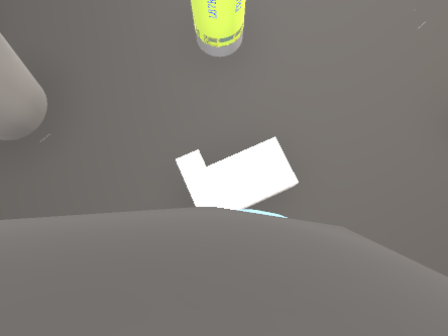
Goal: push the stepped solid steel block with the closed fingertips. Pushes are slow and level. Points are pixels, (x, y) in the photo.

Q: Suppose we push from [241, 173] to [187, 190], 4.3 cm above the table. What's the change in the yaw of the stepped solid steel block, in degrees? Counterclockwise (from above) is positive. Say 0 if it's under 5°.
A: 0
